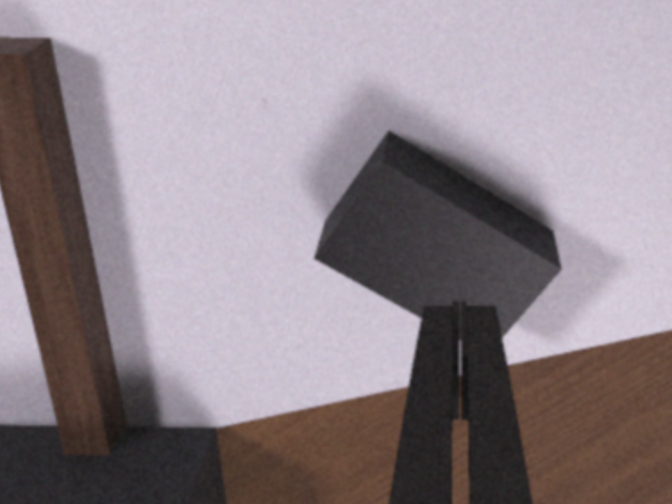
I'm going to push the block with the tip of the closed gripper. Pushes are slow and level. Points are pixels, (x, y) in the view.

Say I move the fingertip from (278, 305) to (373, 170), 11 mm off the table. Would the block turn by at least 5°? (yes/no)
yes
